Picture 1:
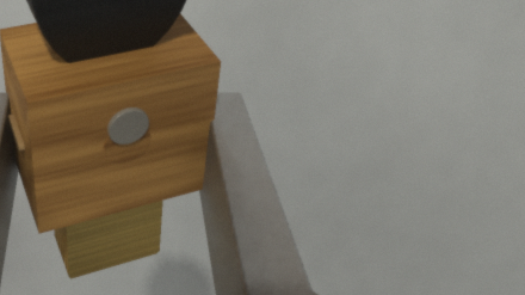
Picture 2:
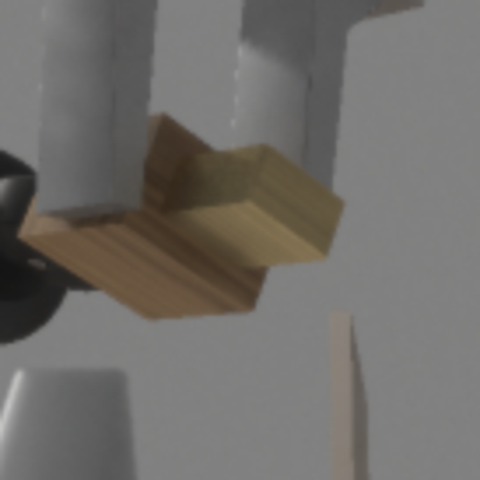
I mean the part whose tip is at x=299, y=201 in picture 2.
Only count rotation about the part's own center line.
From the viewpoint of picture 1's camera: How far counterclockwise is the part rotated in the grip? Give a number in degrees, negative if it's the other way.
19
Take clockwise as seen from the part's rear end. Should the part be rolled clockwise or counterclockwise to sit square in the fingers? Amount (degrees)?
19° clockwise
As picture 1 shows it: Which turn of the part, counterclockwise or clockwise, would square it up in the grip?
Clockwise
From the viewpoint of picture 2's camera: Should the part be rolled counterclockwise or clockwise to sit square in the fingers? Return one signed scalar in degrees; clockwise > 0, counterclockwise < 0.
-19
